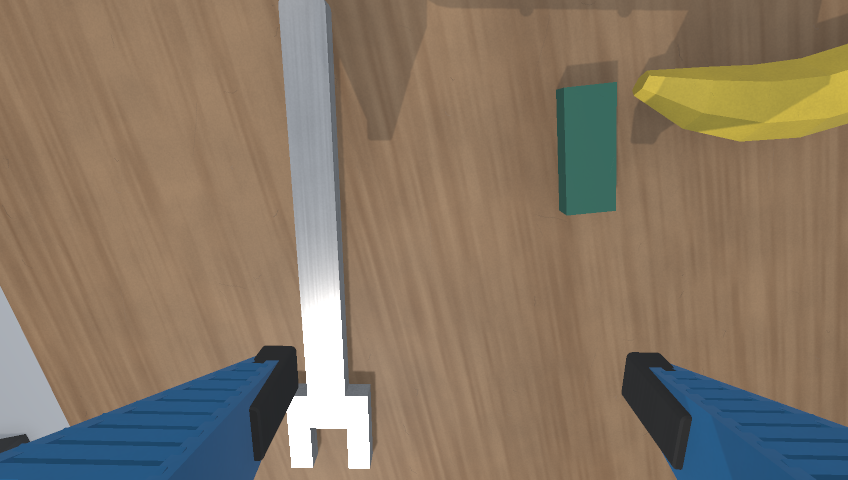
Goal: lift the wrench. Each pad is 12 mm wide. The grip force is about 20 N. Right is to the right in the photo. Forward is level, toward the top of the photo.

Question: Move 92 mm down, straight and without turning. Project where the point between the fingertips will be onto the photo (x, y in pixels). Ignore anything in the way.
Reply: (447, 270)

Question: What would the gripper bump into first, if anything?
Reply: The wrench
